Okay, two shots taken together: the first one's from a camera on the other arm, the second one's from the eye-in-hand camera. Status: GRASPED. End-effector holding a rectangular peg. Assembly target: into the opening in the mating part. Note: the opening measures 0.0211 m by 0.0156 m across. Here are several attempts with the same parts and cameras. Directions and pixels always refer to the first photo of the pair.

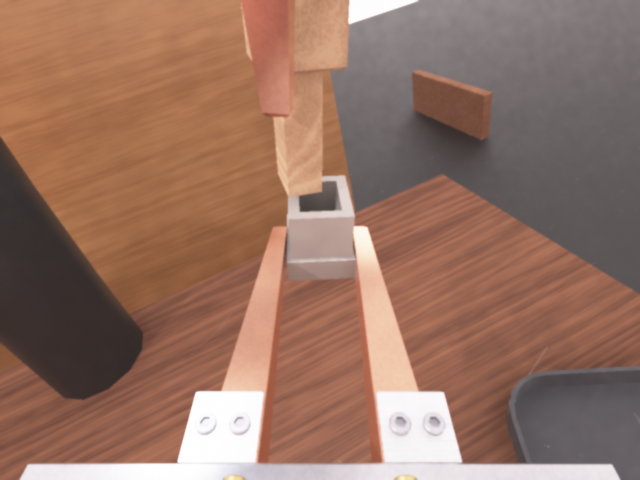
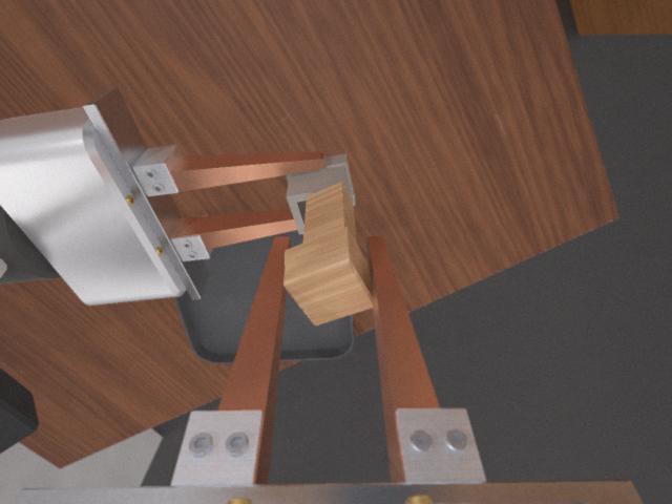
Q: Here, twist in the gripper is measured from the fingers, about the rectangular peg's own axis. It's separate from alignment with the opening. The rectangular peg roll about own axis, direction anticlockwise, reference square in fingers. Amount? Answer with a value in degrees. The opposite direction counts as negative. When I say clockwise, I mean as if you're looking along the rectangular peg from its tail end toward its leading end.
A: 25.9
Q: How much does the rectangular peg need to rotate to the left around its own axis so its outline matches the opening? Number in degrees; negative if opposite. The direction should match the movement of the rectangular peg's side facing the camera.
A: 13.4
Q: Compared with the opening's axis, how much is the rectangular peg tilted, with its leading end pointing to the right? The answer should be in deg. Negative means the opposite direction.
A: 0.0
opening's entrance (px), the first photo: x=318, y=195

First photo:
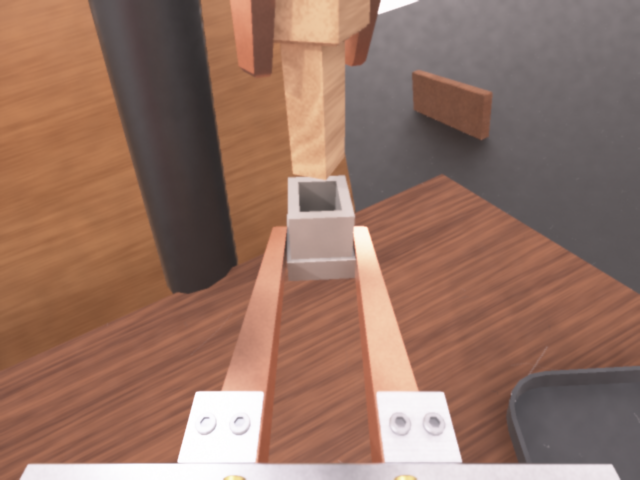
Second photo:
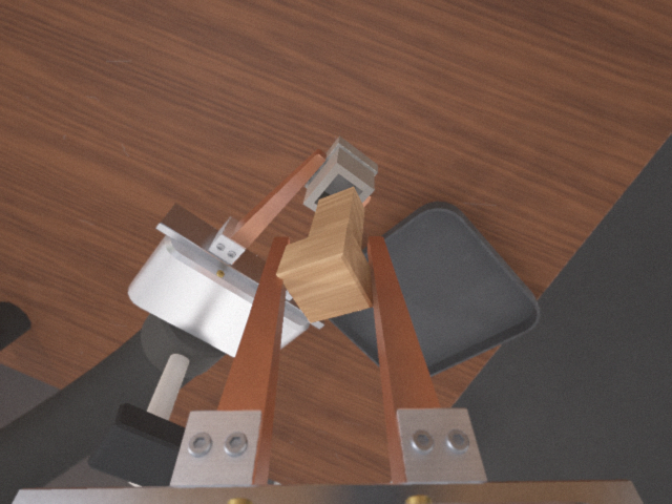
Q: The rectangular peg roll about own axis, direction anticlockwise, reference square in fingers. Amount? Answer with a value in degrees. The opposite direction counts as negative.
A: 26.3
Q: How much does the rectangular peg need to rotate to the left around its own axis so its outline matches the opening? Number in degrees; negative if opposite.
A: -27.4
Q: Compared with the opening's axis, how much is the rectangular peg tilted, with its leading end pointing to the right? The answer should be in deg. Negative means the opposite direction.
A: 2.2
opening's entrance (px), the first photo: x=318, y=195

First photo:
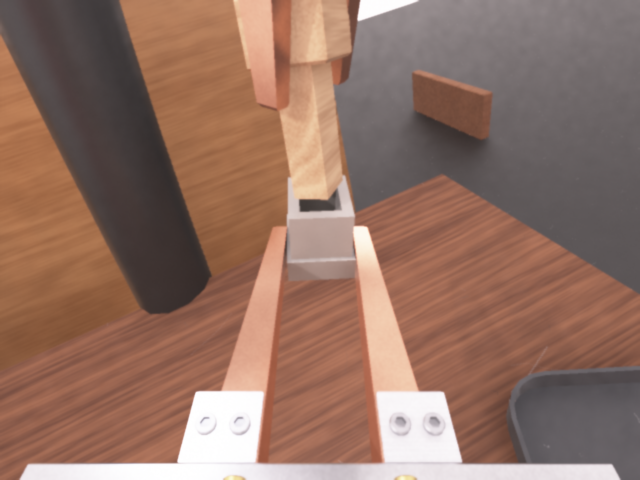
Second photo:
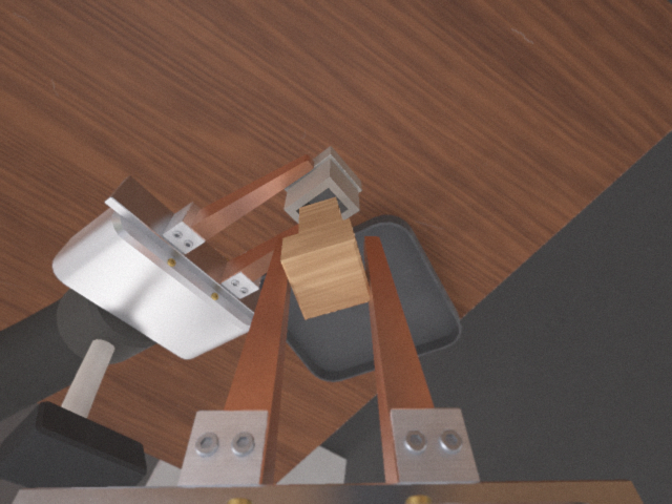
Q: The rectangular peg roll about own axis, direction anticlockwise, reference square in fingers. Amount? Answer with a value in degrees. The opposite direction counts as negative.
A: 16.5
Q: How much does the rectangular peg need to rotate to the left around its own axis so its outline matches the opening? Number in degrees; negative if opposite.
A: -22.8
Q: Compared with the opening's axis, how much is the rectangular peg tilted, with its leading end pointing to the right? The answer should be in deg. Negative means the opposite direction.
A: 7.2
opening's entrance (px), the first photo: x=318, y=195

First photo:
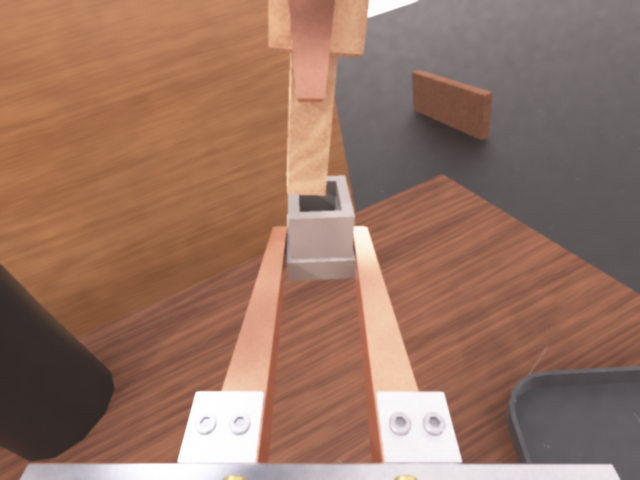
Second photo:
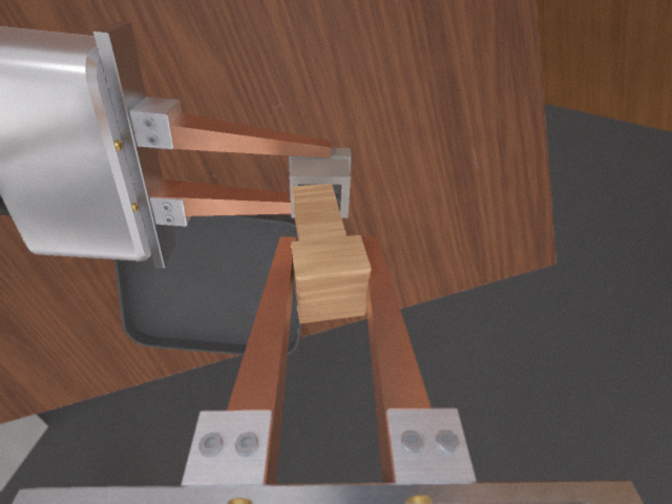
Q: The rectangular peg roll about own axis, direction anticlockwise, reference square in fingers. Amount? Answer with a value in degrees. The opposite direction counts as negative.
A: -0.4
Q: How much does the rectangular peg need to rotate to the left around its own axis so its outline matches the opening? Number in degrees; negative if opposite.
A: 1.3
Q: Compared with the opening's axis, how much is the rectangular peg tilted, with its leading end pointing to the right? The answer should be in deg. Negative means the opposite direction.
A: -4.5
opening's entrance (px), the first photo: x=318, y=195

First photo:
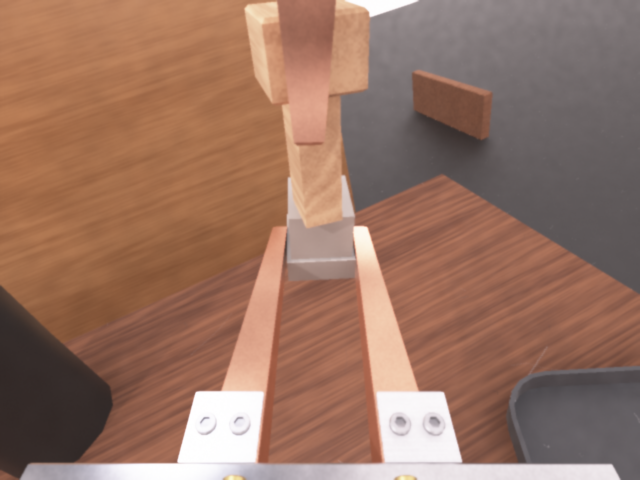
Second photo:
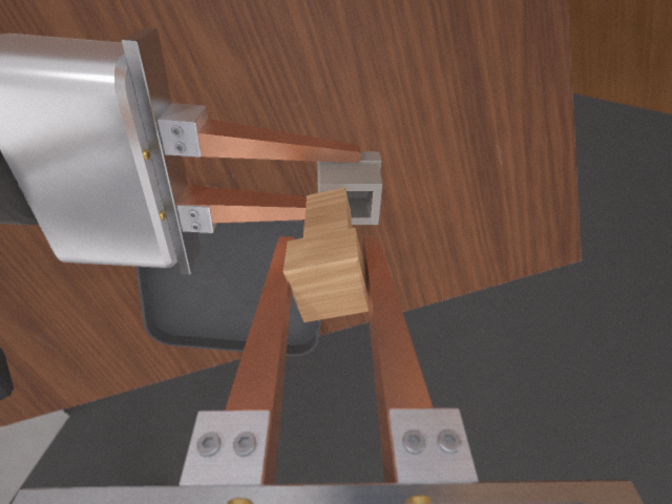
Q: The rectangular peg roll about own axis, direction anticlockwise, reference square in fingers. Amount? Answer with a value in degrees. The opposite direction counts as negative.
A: 13.5
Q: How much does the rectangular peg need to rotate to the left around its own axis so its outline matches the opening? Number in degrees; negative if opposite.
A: 13.5
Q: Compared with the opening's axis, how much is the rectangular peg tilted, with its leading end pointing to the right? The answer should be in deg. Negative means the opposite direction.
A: 3.0
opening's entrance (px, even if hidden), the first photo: x=318, y=195

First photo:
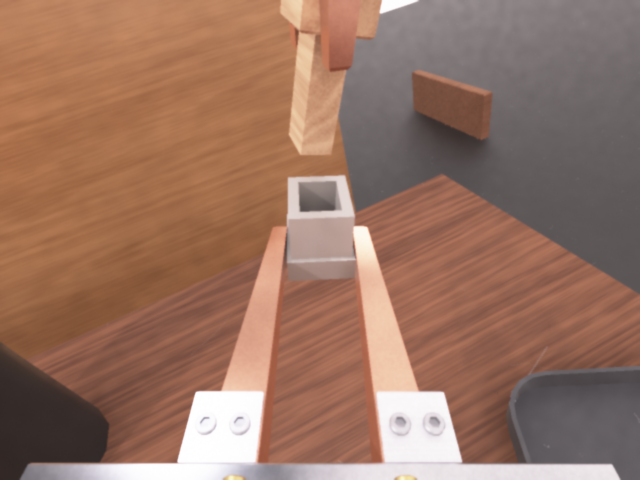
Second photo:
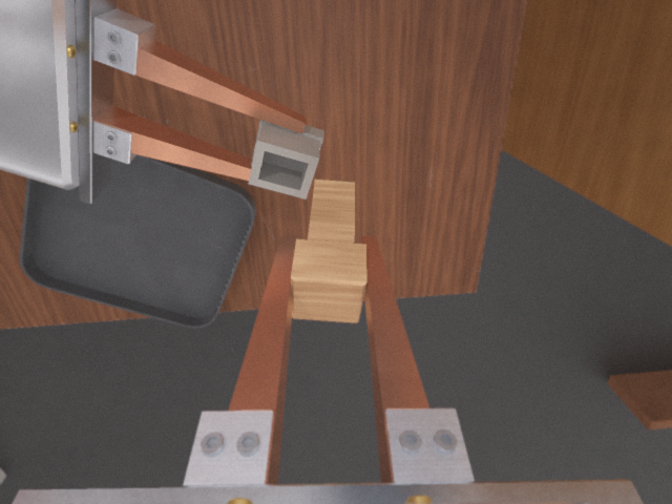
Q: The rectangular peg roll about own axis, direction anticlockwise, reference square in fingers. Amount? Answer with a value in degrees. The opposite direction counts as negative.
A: -3.4
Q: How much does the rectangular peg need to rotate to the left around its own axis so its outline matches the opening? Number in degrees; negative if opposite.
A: 14.2
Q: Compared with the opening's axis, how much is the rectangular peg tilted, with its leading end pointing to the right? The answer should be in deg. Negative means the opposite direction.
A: -8.3
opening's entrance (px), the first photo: x=318, y=195
